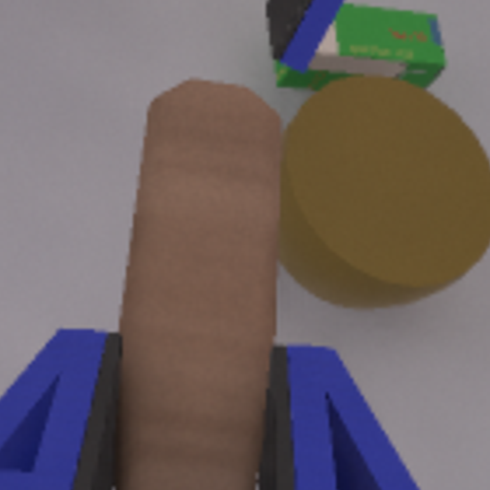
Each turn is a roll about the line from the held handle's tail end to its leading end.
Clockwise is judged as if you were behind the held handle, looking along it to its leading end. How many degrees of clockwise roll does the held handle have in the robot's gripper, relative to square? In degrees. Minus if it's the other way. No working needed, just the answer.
5.7
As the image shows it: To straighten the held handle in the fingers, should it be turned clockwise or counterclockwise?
counterclockwise
